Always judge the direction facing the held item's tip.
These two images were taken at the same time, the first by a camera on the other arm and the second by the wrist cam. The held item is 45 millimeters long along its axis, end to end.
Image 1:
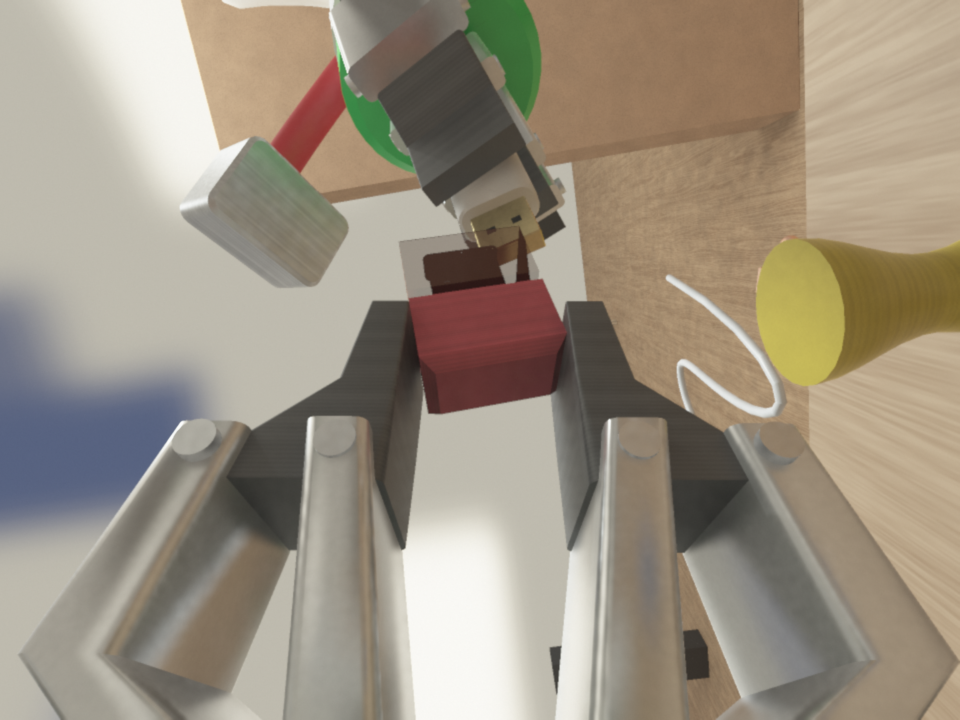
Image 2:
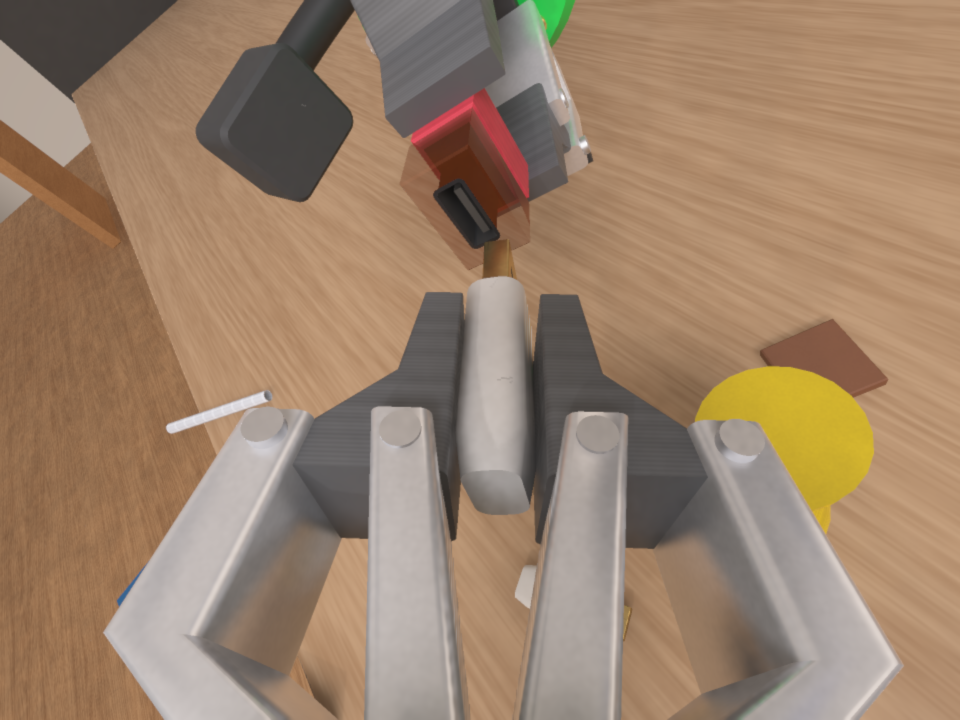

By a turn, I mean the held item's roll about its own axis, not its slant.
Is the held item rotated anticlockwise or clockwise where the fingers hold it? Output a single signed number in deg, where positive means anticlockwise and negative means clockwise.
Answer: -11
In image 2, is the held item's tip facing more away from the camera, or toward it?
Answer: away
